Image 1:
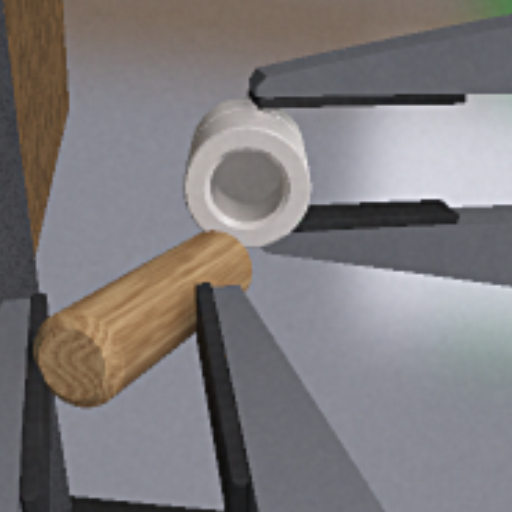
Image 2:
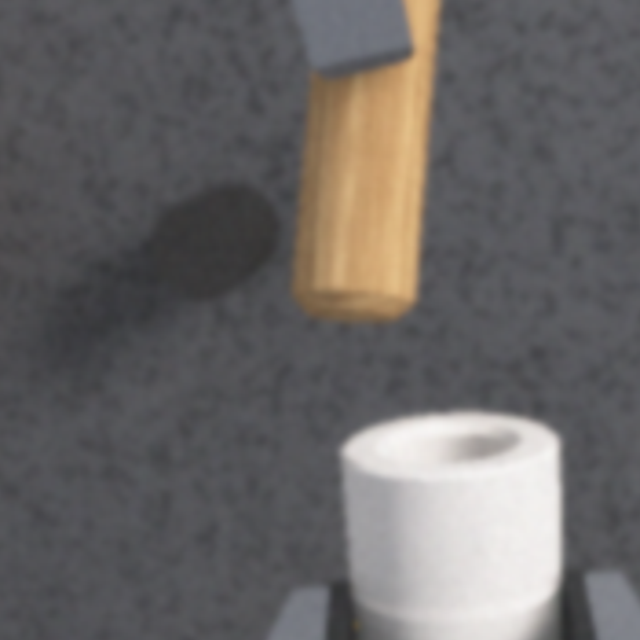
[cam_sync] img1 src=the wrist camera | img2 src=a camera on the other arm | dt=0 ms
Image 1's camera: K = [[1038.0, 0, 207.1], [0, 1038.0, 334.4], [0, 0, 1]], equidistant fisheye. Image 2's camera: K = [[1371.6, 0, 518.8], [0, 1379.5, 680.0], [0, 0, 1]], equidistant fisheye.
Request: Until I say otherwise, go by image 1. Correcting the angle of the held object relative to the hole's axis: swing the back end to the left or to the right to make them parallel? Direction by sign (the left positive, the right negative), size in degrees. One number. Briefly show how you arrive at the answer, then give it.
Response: Tip at (219, 265)
30 mm back along its center line: (137, 319)
If it were straight, that would be at (213, 351)
The difference has a component of 76.9 px to the left
At about 7.85 px/mm, that's 76.9 / 7.85 = 9.8 mm
Its back end leans asin(9.8 / 30) = 19° that way, so its tip points to the right
Final answer: -19
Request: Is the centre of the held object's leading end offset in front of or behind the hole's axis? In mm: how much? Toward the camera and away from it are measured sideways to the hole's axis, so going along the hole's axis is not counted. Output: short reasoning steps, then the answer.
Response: Image 1: tip at (219, 265), hole at (247, 188)
Image 2: tip at (352, 315), hole at (449, 441)
Let g be the gap along the axis, d the offset away from image 1's camera, and s the offset to the right in image 1
s ≈ -3.8 mm
In image 1 it looks 11.8 mm out along the axis: 0.29 g + 0.96 d + 0.04 s = 11.8
In image 2 it looks 12.6 mm out along the axis: 0.96 g + 0.01 d - 0.28 s = 12.6
Solving: g = 11.9 mm, d = 8.8 mm
Final answer: 8.8 mm behind
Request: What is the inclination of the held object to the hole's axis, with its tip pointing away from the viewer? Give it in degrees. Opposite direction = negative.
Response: 6
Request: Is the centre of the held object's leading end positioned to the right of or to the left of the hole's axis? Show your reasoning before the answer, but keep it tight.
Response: Tip at (219, 265), hole at (247, 188)
Gap along the axis ≈ 11.9 mm
Pushed straight in, it lands at (221, 239)
Its miss has a component of 23.5 px to the left
Scale that way ≈ 6.16 px/mm
Offset = 23.5 / 6.16 = 3.8 mm
Final answer: Left
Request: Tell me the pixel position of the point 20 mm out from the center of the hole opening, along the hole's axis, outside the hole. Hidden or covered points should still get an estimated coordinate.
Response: (246, 229)
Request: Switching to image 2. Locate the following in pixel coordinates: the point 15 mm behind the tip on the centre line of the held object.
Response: (364, 164)
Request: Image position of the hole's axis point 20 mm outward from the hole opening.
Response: (439, 232)
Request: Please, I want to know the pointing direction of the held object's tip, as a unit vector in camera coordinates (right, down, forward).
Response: [-0.07, 0.99, 0.12]
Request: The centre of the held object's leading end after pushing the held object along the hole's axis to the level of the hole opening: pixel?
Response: (360, 434)
